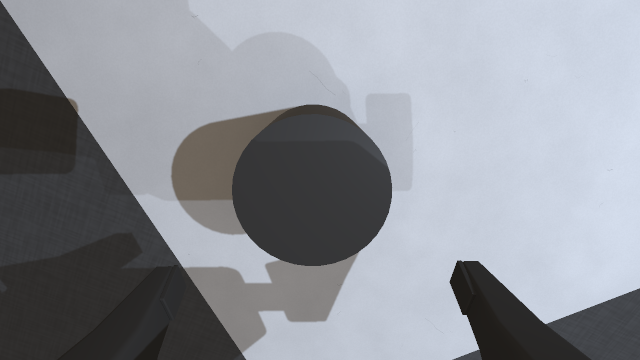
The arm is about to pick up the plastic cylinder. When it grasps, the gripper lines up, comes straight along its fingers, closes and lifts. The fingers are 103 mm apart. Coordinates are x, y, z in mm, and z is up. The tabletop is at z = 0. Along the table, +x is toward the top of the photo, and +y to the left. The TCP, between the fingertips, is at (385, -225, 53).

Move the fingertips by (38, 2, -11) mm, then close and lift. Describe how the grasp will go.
It's held firmly, and lifts cleanly.

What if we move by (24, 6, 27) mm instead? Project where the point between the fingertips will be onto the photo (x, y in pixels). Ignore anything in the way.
(298, 252)

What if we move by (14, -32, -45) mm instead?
(380, 198)

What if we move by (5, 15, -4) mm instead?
(279, 255)

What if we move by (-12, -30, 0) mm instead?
(395, 298)

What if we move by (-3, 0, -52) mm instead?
(317, 223)

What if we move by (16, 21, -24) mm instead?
(269, 210)
